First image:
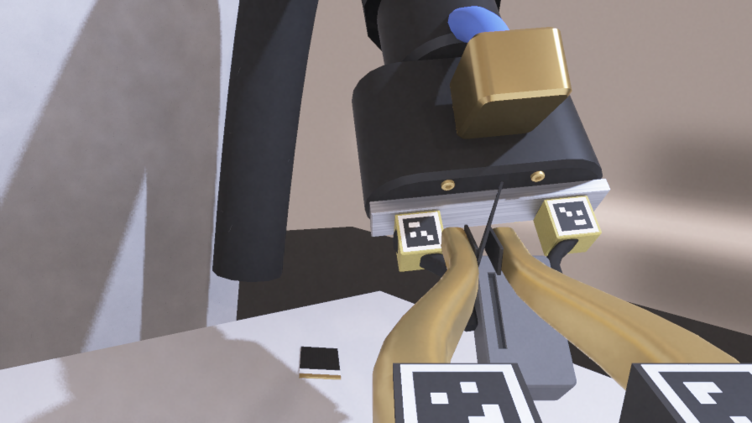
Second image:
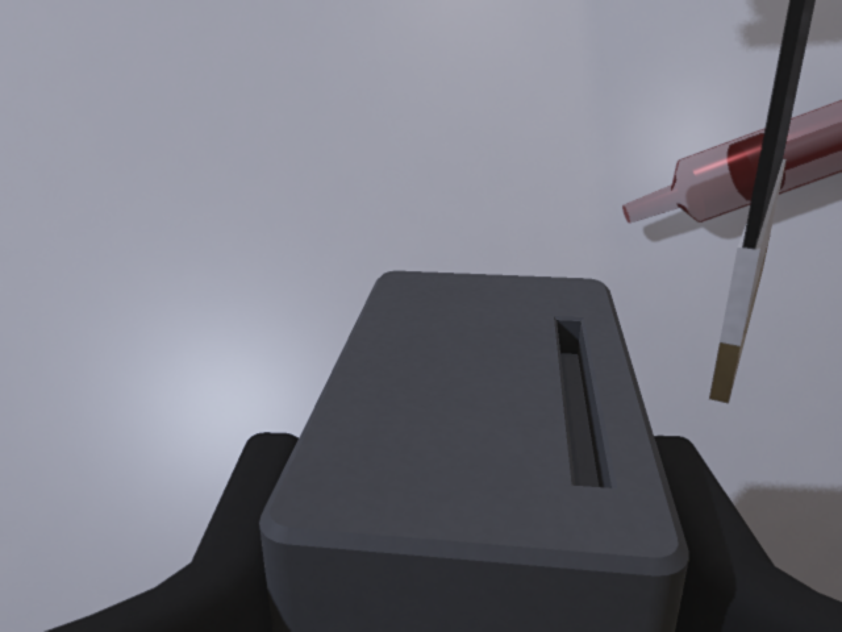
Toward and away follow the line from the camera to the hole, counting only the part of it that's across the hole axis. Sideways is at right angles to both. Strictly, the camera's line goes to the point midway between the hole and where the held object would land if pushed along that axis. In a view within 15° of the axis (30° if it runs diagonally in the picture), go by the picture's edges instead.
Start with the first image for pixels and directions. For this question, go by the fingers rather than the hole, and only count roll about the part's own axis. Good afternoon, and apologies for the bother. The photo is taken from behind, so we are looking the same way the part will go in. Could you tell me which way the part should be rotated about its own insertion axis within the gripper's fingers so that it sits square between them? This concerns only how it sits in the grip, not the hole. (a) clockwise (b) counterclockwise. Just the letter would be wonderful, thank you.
b

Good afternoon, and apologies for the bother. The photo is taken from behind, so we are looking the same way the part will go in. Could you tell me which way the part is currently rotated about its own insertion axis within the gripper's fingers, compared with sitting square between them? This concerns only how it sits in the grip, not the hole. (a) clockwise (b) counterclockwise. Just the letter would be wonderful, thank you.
a

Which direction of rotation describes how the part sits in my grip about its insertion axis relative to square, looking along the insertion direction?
Clockwise

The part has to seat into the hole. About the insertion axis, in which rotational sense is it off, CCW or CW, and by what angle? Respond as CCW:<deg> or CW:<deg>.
CW:21

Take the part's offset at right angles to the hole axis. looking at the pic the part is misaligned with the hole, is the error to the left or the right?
to the left

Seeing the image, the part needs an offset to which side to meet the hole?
The right
